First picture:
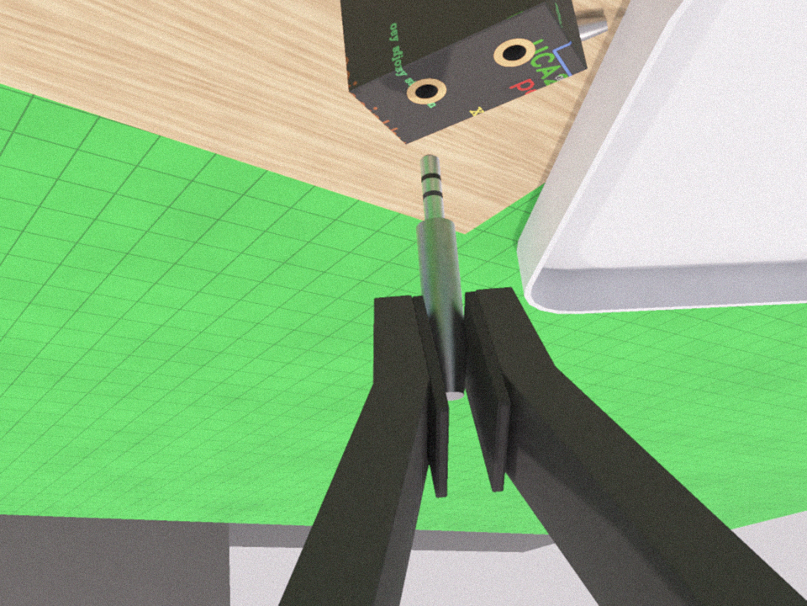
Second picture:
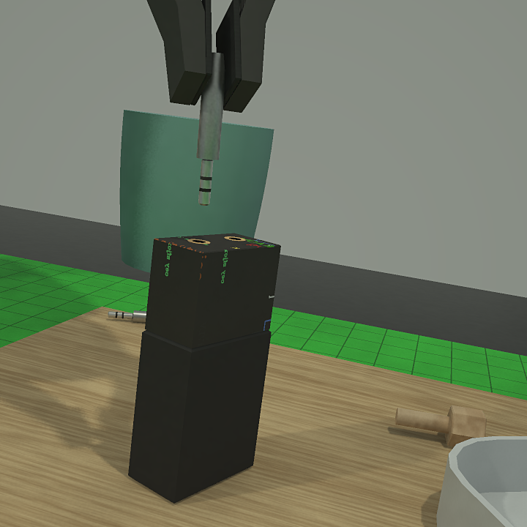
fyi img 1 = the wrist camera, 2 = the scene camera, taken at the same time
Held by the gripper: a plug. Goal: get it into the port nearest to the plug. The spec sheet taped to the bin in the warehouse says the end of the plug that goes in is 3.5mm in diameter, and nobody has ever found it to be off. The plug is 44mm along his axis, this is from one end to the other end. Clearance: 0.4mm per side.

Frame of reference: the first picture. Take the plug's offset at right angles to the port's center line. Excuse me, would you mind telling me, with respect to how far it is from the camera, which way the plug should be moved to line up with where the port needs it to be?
Nearer the camera

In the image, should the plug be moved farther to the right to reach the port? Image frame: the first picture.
Yes

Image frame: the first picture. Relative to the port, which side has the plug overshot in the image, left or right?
Left

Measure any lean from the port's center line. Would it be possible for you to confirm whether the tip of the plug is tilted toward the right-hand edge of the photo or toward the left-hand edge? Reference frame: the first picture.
It is tilted toward the right-hand edge.

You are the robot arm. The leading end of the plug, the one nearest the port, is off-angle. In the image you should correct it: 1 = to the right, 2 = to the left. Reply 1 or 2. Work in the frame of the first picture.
2

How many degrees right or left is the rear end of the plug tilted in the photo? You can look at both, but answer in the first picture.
2° left.
